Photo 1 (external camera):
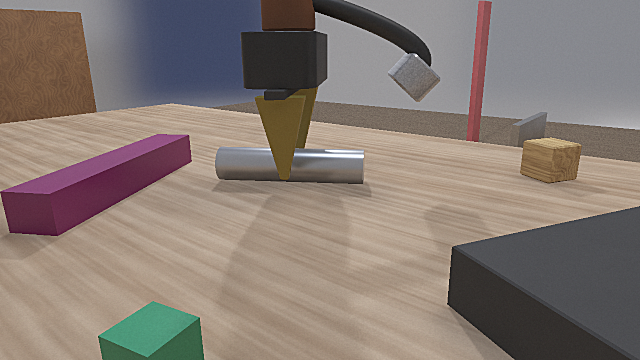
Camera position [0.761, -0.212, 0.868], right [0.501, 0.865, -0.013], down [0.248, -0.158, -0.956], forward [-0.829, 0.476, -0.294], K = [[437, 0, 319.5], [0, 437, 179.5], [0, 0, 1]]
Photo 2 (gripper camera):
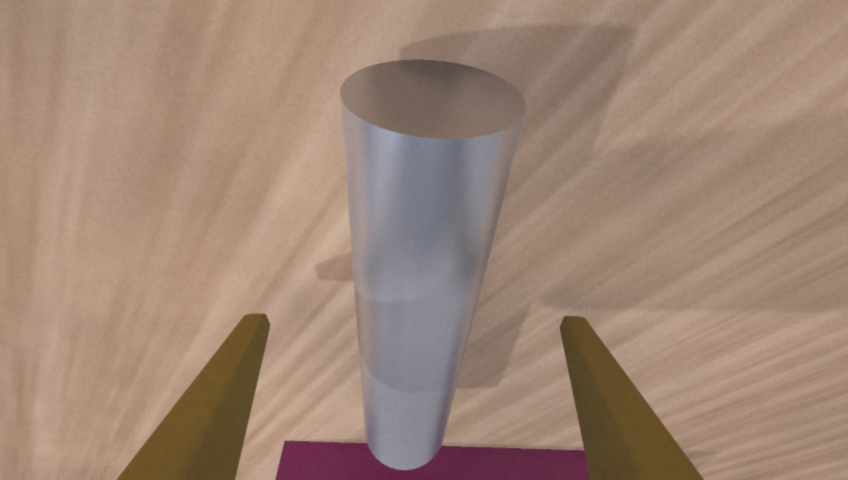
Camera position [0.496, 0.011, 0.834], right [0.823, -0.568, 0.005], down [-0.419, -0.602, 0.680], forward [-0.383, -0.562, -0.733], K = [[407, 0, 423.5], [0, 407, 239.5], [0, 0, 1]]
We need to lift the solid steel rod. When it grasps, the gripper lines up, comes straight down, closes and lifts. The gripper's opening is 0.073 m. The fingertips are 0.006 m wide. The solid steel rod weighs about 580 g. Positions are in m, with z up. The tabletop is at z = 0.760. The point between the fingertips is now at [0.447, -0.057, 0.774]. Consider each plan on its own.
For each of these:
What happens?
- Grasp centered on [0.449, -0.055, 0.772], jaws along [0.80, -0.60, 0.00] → It's held firmly, and lifts cleanly.
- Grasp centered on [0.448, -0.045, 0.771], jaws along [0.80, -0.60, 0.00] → It's held firmly, and lifts cleanly.
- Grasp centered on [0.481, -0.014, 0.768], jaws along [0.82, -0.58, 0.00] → It swings in the fingers, since they grip too far from its center of mass.
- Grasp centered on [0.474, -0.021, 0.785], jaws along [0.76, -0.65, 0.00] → It slips out of the fingers as they lift.
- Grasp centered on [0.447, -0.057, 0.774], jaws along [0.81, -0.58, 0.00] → It's held firmly, and lifts cleanly.
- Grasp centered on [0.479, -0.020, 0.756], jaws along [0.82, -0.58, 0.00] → A finger hits the table on the way in.
